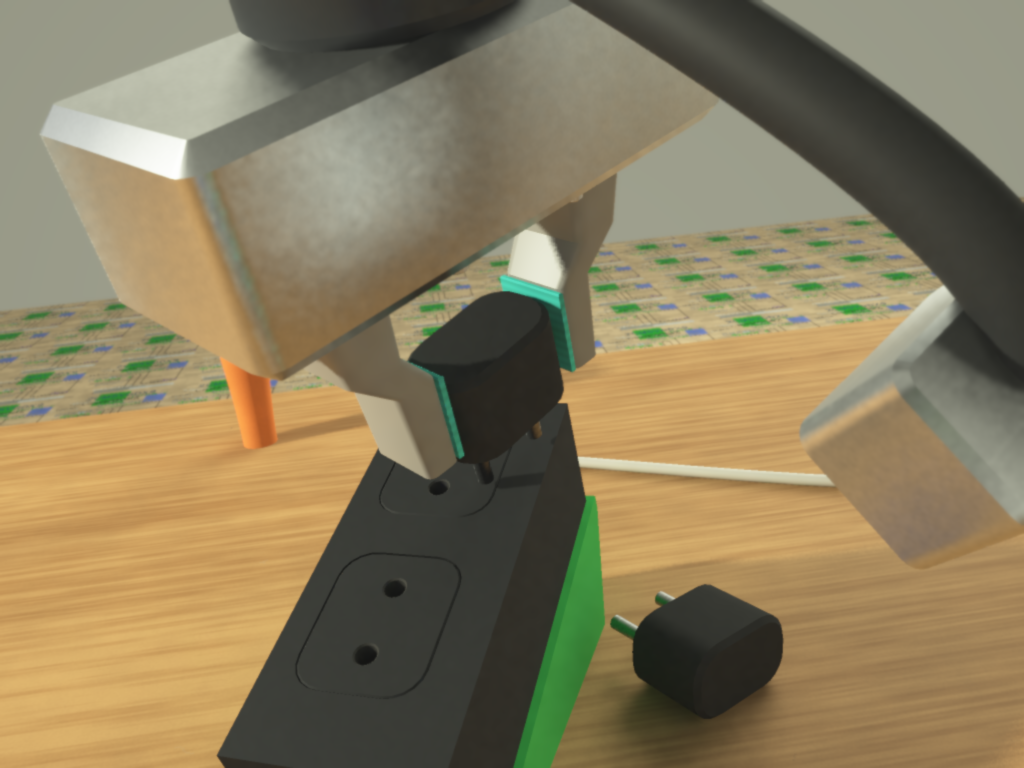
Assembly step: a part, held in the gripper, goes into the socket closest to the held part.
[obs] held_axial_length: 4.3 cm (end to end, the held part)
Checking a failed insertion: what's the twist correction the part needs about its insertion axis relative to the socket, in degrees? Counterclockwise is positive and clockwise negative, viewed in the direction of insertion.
29.1°

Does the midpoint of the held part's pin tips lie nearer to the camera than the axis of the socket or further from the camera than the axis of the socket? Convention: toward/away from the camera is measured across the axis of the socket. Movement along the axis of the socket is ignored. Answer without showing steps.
nearer

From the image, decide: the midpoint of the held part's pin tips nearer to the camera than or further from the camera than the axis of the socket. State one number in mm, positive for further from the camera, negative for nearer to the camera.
-7.7

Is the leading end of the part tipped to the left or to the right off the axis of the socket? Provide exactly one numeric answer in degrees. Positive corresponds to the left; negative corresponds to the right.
-1.3

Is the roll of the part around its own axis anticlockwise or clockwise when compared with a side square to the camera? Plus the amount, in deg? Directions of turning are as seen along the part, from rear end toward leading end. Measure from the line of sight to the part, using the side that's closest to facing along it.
anticlockwise, 35.5°

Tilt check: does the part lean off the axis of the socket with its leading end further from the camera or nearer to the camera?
further

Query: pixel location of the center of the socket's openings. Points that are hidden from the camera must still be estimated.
[449, 462]

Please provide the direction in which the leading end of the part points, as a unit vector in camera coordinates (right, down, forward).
[0.19, 0.72, 0.67]

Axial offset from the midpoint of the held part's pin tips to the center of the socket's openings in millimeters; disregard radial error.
2.6 mm

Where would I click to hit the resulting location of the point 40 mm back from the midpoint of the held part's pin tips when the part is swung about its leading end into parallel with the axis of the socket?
[480, 334]

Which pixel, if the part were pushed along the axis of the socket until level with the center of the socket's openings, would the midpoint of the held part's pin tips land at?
[512, 464]

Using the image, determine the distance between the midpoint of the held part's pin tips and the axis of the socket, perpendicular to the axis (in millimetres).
18.0 mm
